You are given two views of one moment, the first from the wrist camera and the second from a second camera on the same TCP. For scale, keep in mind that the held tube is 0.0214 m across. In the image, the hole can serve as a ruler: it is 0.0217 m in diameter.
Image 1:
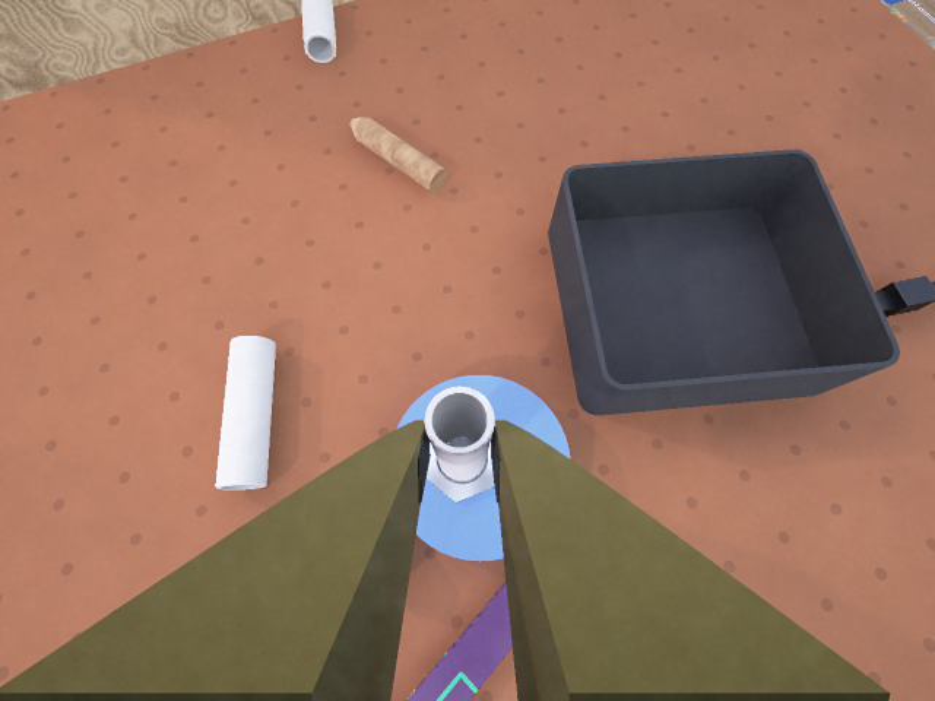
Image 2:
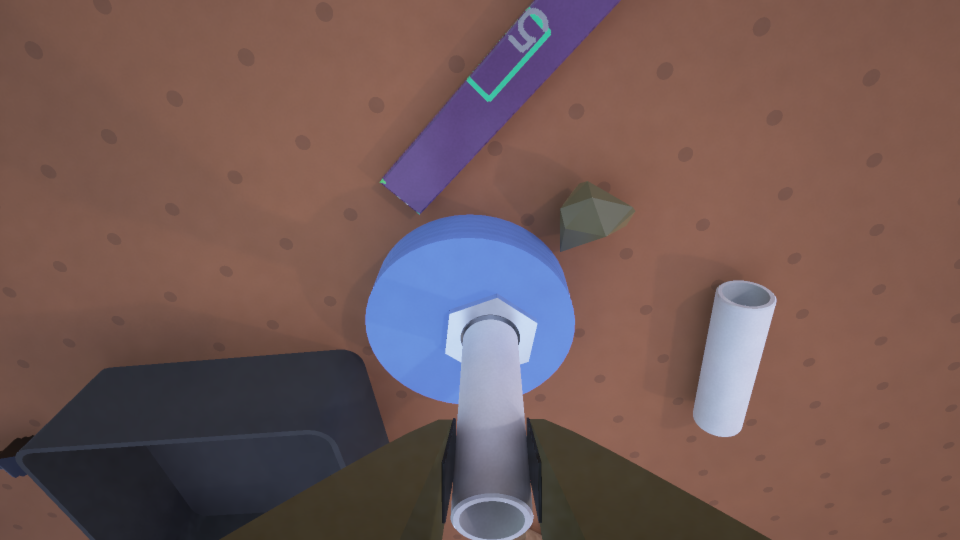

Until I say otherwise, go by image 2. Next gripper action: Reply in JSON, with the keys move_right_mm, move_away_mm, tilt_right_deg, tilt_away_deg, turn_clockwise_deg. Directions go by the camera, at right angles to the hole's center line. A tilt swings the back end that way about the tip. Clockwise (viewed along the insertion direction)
{"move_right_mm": 0.0, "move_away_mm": -0.3, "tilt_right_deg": 0, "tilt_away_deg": 0, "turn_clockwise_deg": 0}
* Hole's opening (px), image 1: (462, 457)
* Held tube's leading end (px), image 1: (462, 455)
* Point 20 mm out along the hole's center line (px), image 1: (461, 449)
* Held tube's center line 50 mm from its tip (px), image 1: (460, 433)
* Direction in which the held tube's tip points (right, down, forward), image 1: [0.00, 0.36, 0.93]
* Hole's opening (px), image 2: (490, 338)
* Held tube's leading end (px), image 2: (490, 341)
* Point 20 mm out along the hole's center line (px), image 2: (490, 374)
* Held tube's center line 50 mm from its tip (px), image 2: (491, 450)
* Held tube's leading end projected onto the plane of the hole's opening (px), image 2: (490, 339)
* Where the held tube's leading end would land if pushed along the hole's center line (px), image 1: (462, 456)
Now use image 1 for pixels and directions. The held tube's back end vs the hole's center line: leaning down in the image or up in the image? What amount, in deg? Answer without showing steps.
0°
